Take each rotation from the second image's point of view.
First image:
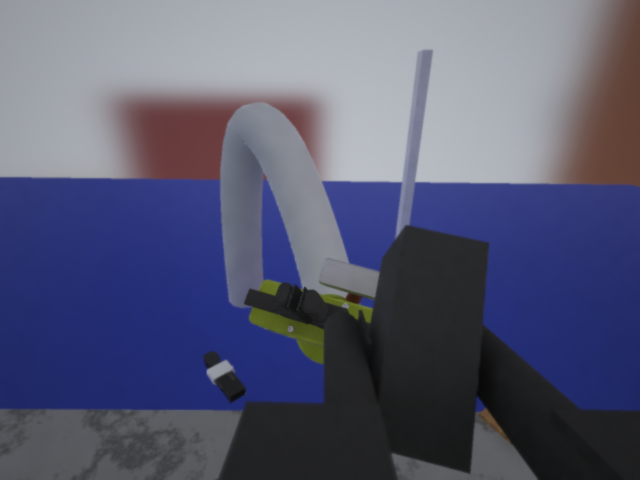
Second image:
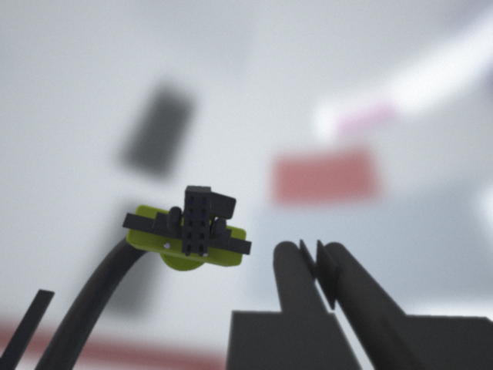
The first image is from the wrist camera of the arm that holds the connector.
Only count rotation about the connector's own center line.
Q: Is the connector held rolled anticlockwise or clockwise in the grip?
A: Anticlockwise
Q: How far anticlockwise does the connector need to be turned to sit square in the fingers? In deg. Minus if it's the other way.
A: -12
